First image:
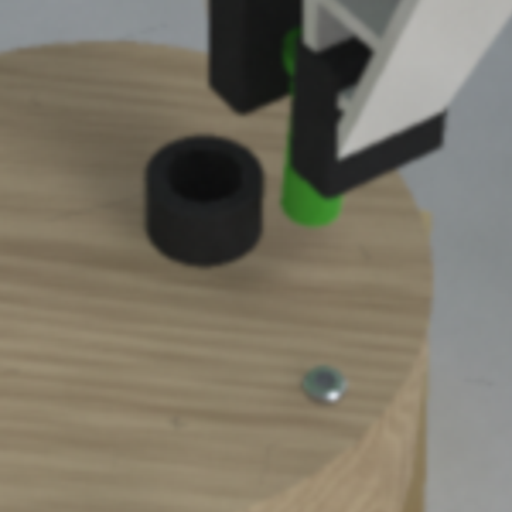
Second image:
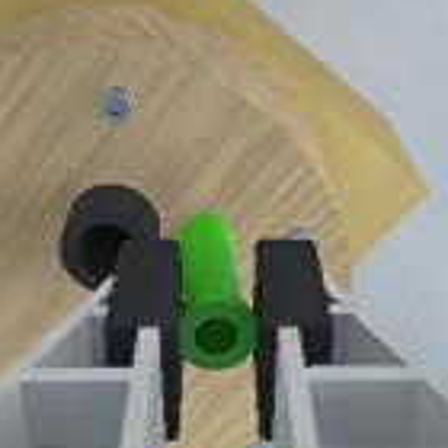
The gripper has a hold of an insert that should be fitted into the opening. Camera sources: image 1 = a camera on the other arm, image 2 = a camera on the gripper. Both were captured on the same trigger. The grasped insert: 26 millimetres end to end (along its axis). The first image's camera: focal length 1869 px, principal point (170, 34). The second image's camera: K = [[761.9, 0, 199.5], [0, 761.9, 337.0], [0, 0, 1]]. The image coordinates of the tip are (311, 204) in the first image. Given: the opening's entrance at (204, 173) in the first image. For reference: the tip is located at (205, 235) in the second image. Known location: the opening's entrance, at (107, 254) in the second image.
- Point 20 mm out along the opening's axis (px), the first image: (205, 51)
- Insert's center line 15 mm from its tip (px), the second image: (211, 288)
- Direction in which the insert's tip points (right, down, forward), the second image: [-0.05, -0.58, 0.81]
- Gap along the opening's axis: 4.2 mm
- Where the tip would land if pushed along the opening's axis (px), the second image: (205, 221)
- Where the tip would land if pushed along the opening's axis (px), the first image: (309, 228)
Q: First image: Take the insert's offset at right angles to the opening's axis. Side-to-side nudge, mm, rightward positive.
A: -13.4 mm
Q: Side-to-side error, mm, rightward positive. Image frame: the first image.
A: 13.4 mm
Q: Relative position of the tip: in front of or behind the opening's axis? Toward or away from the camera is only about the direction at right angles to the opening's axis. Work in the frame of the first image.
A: In front
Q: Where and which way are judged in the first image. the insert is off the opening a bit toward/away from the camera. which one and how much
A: toward, 9.3 mm
